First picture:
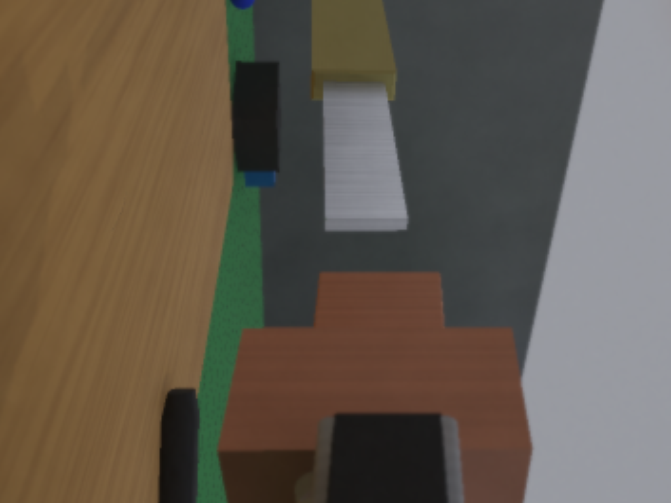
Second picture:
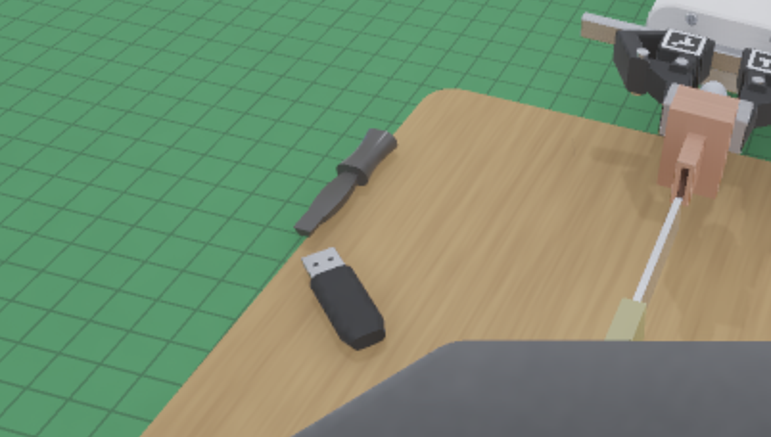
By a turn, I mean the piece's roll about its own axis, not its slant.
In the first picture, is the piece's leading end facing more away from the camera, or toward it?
Away
